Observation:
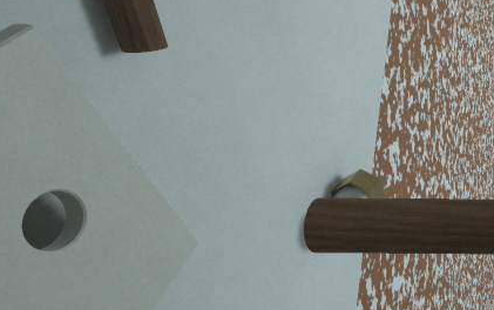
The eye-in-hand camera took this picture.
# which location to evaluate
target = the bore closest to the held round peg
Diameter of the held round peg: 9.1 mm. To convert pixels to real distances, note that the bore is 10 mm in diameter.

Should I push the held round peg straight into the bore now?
Yes. It's lined up and straight, so slide it straight in.
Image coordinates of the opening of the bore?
(56, 220)
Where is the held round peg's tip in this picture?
(317, 225)
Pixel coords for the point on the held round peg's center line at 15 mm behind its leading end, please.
(407, 225)
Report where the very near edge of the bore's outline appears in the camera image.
(24, 220)
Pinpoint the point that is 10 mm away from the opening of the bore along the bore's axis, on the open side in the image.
(116, 221)
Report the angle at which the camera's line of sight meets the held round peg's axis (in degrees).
64.3
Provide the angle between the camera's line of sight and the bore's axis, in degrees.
44.8
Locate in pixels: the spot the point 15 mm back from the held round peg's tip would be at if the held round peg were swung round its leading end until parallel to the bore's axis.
(407, 226)
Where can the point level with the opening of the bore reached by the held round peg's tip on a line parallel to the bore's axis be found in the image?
(55, 221)
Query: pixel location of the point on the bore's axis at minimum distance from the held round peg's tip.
(318, 224)
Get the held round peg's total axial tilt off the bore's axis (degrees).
0.5
